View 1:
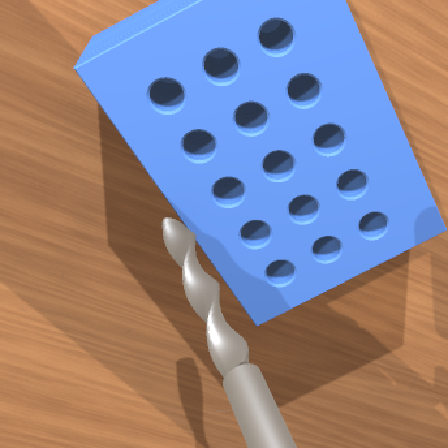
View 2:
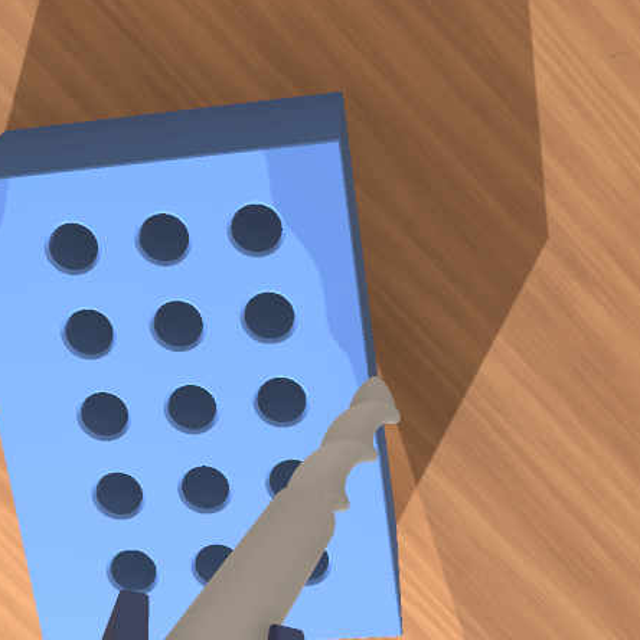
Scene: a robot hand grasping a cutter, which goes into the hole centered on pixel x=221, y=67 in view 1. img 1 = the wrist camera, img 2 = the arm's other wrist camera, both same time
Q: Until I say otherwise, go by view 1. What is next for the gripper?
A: Tilt the cutter's back end 15° to the left and 7° nearer to the camera, pivoting on its leading end. Move the cutter 11.7 mm to the right and 40.3 mm nearer to the camera. Then push it straight in.
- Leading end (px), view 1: (174, 226)
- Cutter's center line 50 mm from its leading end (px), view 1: (238, 369)
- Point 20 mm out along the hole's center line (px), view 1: (225, 93)
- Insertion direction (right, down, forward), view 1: [-0.18, -0.46, 0.87]
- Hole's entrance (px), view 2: (217, 567)
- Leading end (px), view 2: (382, 399)
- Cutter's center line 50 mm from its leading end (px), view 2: (306, 512)
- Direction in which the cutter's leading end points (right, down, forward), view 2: [0.30, -0.03, 0.95]
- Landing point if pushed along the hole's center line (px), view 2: (381, 392)
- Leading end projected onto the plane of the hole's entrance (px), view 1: (174, 221)
